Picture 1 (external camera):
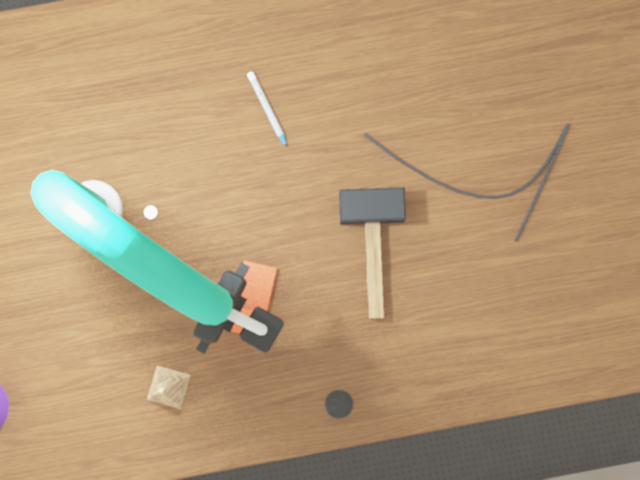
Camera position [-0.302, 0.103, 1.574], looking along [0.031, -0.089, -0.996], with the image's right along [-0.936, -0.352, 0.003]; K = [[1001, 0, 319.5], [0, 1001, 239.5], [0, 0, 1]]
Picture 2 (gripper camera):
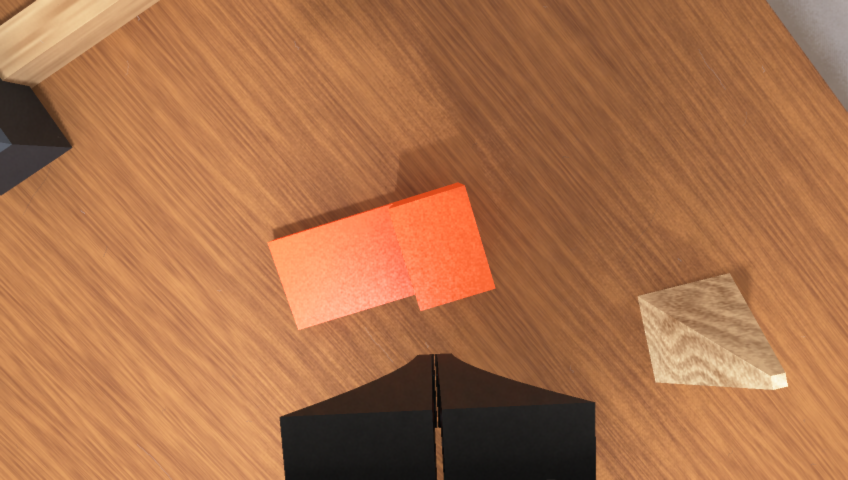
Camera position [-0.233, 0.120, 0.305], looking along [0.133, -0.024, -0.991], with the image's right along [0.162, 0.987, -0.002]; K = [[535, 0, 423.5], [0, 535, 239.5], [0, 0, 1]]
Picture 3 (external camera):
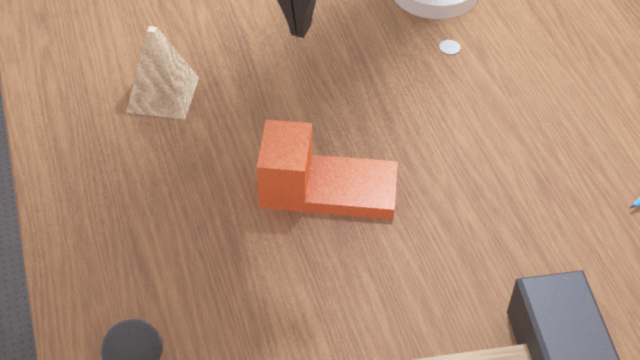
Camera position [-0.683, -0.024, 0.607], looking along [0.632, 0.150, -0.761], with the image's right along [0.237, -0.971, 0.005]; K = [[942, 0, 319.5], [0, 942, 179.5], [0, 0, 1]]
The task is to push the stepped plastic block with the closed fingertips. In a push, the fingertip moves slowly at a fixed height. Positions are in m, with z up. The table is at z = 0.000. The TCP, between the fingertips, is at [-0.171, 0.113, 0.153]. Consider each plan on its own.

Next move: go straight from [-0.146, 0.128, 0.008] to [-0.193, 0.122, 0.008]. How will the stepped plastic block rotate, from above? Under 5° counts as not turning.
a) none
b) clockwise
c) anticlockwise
c

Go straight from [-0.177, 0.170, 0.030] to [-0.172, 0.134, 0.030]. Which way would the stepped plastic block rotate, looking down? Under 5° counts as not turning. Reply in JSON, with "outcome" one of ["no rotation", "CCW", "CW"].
{"outcome": "CW"}

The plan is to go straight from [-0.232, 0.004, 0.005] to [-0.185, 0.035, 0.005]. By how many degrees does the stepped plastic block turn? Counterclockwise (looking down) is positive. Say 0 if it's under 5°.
12
